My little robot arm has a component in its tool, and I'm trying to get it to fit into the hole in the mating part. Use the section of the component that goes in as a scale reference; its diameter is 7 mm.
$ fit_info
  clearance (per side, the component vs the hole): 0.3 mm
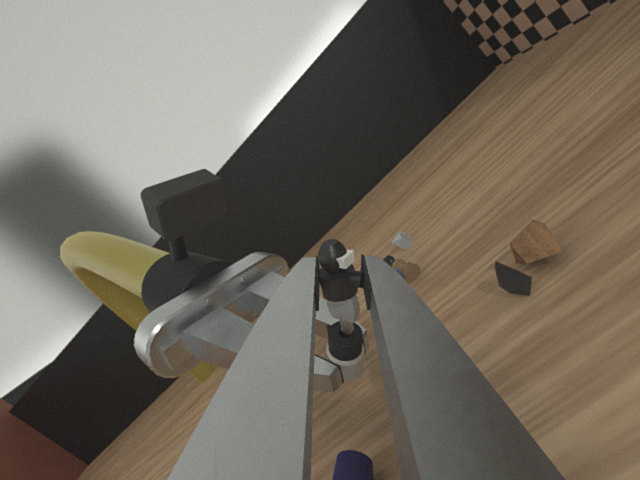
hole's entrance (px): (345,332)
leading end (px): (348,332)
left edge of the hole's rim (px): (338,332)
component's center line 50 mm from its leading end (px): (332,252)
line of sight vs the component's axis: 51°
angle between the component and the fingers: 97°
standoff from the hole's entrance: 1.3 mm
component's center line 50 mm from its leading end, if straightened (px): (348,256)

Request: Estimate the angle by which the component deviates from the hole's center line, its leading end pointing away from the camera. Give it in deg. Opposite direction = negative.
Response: -6

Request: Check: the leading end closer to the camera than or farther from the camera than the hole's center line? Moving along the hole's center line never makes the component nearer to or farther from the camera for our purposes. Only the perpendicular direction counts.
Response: closer

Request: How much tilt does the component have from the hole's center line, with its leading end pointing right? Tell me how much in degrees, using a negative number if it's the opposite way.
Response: 9

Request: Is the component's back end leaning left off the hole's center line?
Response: yes
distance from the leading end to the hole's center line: 2.4 mm
